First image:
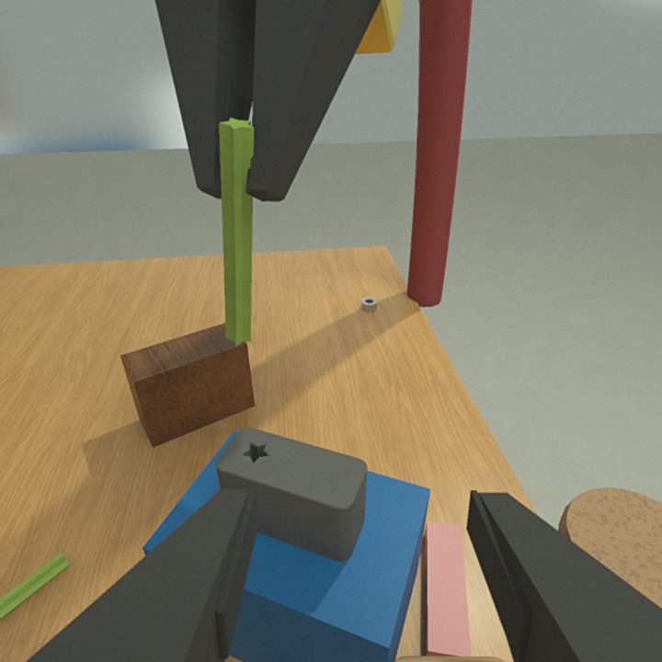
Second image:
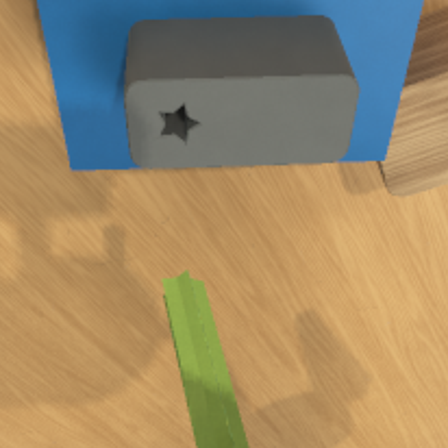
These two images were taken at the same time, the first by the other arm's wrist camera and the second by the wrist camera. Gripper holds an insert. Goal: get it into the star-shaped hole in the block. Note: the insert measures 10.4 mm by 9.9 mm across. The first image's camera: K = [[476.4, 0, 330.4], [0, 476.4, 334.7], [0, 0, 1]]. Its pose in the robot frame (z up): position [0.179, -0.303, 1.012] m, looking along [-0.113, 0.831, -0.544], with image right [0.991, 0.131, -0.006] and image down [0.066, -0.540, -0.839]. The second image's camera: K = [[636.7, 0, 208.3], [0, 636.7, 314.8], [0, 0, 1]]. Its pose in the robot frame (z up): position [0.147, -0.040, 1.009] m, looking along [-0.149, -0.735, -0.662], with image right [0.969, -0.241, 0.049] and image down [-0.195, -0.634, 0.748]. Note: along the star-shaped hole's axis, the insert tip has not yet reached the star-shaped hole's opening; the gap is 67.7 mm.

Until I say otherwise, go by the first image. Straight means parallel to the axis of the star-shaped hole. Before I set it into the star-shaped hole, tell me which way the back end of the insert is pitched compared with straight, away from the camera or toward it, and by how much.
Toward the camera by 9°
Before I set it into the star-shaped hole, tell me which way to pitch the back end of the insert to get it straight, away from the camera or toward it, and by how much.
Away from the camera by 9°
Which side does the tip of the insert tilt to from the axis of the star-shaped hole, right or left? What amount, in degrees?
left, 5°
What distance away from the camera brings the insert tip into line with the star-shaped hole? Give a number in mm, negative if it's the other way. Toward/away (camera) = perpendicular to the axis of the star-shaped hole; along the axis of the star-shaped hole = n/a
0.4
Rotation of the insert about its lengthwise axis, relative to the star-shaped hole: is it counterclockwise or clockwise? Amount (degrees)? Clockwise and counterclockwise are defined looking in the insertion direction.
0°
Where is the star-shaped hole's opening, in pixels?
[255, 451]
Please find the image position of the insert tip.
[239, 337]
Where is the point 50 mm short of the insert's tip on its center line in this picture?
[238, 229]
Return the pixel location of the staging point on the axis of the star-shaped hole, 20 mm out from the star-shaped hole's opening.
[251, 421]
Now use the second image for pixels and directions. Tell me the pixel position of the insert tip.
[180, 284]
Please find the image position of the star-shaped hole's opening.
[177, 124]
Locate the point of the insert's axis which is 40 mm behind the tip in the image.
[217, 435]
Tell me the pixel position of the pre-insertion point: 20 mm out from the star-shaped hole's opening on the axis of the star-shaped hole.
[178, 163]
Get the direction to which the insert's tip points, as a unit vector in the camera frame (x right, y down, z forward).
[-0.21, -0.78, 0.59]
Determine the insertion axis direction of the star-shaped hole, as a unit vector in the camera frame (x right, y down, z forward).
[-0.05, -0.75, 0.66]
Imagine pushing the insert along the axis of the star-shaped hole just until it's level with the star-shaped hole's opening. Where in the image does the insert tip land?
[176, 126]
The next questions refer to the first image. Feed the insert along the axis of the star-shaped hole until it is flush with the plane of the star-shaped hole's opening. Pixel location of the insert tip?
[254, 452]
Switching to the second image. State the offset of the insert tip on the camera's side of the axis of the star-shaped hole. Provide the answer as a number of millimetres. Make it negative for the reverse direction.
-0.7
